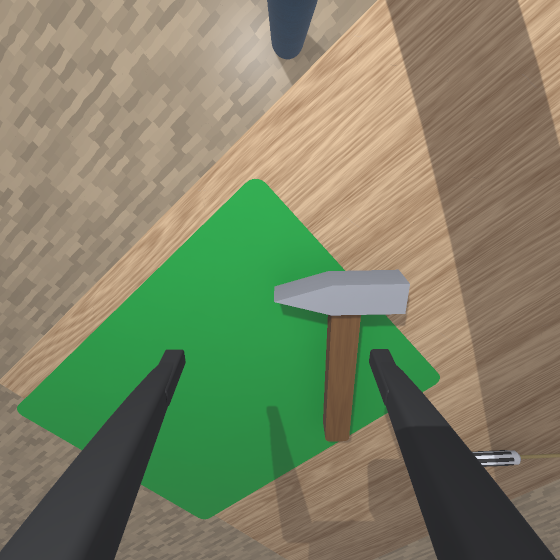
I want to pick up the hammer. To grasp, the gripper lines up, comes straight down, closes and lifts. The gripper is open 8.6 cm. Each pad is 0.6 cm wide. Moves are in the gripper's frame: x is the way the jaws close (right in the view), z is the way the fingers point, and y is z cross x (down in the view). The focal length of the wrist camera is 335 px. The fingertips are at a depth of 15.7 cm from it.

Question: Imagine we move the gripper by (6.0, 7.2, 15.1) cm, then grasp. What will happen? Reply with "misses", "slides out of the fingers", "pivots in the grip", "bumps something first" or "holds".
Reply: holds

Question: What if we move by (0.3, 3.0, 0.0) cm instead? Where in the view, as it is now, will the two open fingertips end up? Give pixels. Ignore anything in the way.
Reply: (198, 403) and (368, 403)

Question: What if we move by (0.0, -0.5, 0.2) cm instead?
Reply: (185, 344) and (369, 344)

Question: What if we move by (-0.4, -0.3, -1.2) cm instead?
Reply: (168, 367) and (368, 367)

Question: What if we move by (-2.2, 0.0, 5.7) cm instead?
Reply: (173, 297) and (312, 297)

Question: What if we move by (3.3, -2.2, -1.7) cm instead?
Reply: (251, 338) and (469, 338)

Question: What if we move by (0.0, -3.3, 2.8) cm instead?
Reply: (191, 267) and (363, 267)

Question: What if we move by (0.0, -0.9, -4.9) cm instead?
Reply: (144, 429) and (408, 429)

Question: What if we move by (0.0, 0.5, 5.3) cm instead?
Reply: (207, 308) and (347, 308)
